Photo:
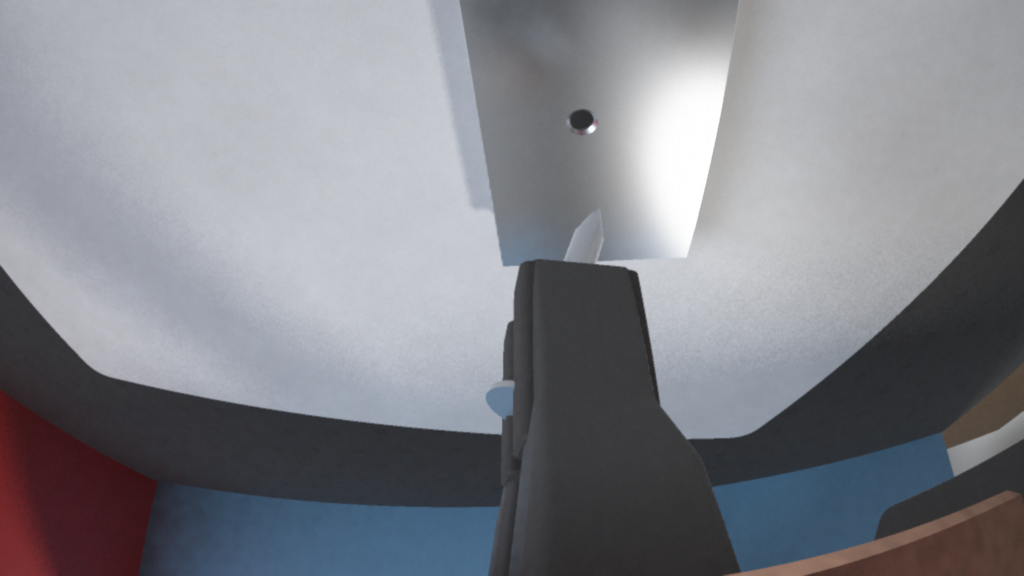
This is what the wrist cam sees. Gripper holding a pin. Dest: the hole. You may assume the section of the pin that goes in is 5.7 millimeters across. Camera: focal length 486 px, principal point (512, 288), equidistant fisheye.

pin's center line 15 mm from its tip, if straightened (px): (607, 265)
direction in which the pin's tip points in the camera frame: [0.33, -0.72, 0.61]
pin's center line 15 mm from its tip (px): (580, 259)
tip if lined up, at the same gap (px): (598, 209)
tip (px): (597, 209)
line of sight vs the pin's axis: 40 degrees
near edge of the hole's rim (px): (580, 112)
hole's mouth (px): (582, 122)
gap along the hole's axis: 32.5 mm
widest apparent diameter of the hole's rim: 24 px
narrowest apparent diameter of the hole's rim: 20 px

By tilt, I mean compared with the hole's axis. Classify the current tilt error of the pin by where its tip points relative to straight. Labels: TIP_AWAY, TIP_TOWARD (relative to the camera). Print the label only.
TIP_AWAY

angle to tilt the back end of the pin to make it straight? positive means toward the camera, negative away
-8°
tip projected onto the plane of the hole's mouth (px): (582, 121)

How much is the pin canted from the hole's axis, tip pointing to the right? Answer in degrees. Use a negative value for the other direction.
+17
